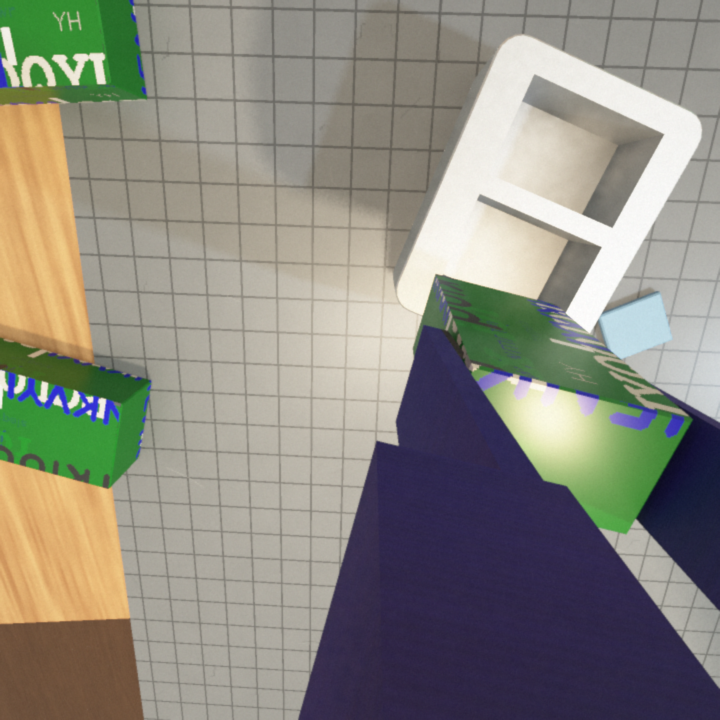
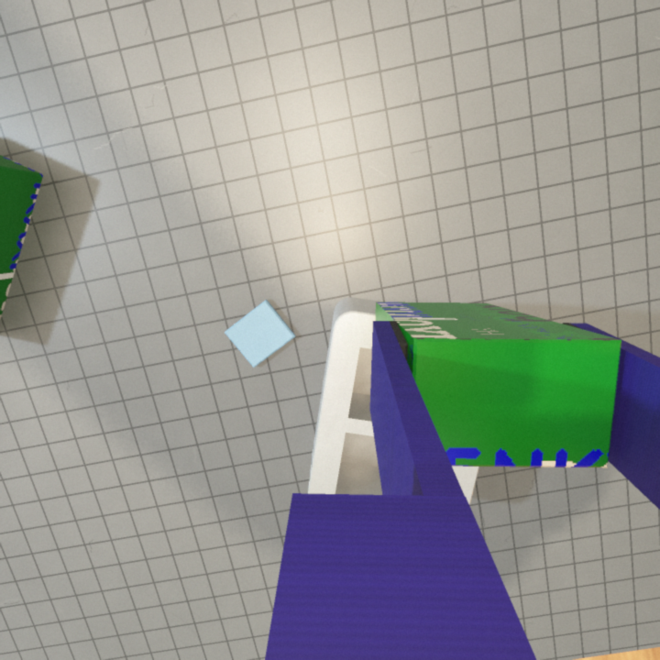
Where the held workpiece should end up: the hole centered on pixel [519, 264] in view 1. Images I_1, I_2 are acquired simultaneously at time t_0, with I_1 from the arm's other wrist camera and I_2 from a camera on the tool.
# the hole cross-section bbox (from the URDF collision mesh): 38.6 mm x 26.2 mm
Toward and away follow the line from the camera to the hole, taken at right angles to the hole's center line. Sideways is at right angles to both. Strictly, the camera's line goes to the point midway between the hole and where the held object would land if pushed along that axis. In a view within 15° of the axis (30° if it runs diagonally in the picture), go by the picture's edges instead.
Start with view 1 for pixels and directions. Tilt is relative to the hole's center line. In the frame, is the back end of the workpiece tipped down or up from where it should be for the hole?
down
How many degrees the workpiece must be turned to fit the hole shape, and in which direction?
8° clockwise
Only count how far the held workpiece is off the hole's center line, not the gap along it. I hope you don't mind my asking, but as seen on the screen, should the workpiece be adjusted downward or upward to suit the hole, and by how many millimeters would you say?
Upward, 18.0 mm
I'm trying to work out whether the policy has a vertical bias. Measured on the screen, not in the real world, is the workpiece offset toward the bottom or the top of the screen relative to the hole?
Bottom
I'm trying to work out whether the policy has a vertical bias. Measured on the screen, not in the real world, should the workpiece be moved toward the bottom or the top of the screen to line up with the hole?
Top
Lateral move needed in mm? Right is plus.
10.0 mm
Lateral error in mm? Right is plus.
-10.0 mm
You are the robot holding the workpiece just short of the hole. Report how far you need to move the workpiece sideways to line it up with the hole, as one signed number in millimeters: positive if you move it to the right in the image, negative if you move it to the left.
+10.0 mm
